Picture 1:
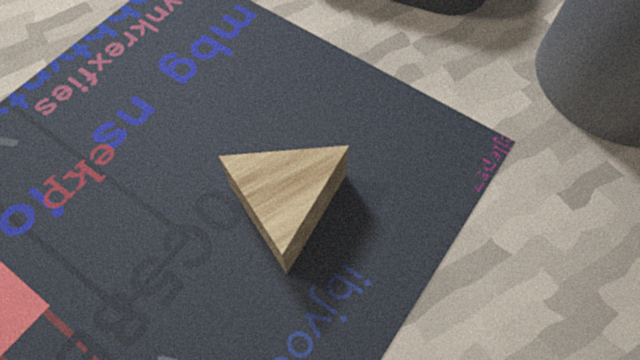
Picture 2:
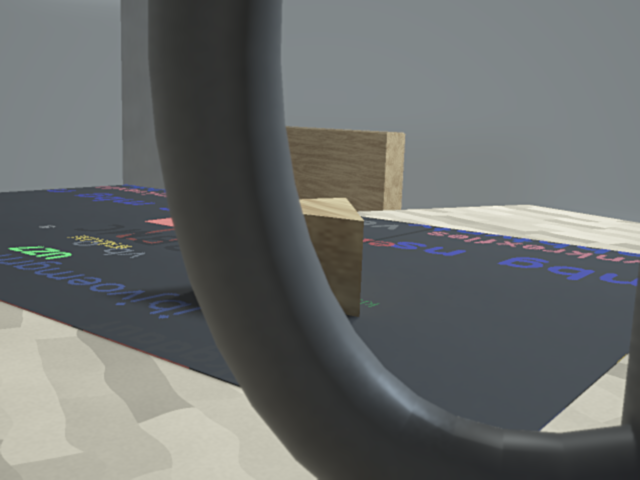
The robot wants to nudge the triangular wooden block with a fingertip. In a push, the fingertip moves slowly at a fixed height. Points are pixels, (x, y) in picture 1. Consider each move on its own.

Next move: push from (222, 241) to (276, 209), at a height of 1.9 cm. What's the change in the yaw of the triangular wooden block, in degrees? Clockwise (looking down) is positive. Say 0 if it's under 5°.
-15

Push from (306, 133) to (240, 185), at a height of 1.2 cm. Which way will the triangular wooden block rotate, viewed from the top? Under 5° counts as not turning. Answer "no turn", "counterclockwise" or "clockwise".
counterclockwise

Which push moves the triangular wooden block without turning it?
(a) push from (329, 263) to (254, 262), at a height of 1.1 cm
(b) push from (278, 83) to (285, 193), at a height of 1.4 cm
(b)
